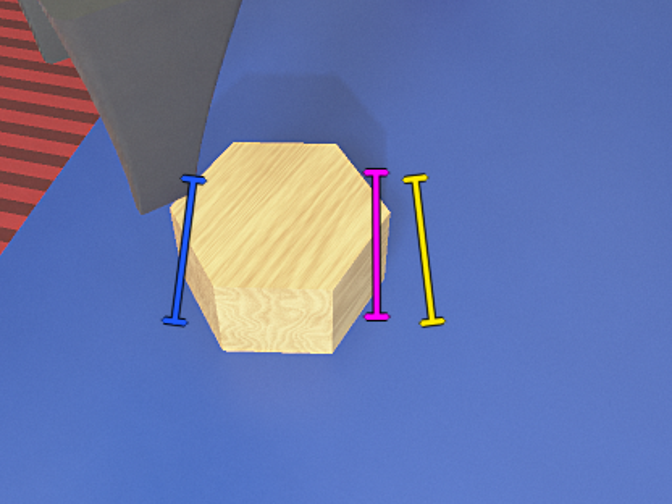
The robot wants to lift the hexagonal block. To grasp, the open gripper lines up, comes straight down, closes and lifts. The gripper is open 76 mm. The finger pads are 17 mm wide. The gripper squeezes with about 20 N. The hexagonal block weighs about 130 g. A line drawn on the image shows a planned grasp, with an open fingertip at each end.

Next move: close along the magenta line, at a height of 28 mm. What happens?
It slips out as the fingers close.
